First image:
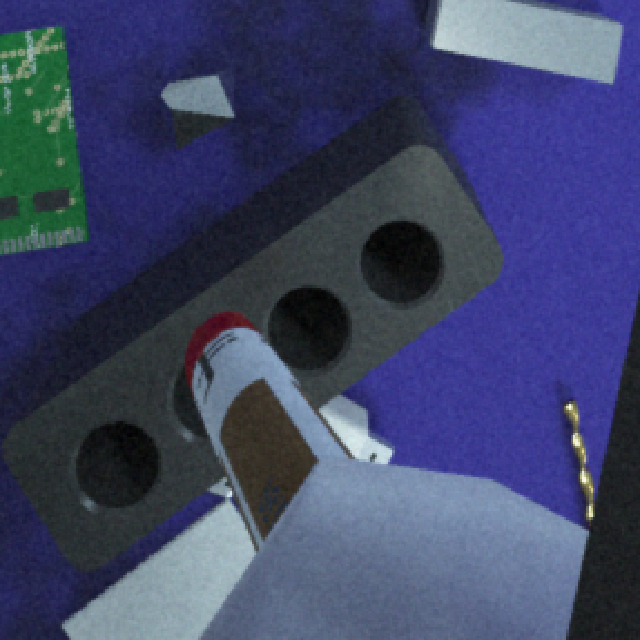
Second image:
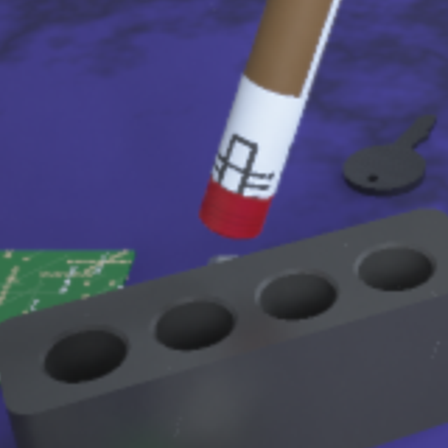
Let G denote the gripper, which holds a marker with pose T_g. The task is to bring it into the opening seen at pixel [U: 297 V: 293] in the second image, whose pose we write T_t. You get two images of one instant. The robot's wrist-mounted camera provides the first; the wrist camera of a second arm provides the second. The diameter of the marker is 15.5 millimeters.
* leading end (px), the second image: (228, 225)
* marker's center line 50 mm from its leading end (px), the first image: (288, 470)

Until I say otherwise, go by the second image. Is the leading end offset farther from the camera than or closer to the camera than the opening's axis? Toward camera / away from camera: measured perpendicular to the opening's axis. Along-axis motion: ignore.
farther
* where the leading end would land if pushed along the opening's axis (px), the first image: (232, 311)
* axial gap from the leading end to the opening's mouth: 15.0 mm
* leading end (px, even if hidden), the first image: (222, 354)

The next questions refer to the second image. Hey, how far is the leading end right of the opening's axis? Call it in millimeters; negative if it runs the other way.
-14.4

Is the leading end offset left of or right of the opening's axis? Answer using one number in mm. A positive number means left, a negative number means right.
+14.4

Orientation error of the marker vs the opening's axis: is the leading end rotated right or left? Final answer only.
left
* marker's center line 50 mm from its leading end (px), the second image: (292, 33)
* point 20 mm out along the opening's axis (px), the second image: (290, 224)
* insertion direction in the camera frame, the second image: [0.04, 0.86, 0.51]
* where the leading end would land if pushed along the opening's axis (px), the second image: (235, 276)
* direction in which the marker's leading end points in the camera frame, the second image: [-0.33, 0.88, 0.33]

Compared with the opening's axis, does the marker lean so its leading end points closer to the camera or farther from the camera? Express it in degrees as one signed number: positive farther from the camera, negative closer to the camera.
-7

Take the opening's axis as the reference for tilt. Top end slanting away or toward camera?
away
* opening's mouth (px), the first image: (307, 330)

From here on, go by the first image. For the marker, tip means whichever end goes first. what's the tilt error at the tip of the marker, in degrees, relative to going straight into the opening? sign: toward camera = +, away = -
-17°

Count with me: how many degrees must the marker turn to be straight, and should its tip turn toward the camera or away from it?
17 degrees, toward the camera.
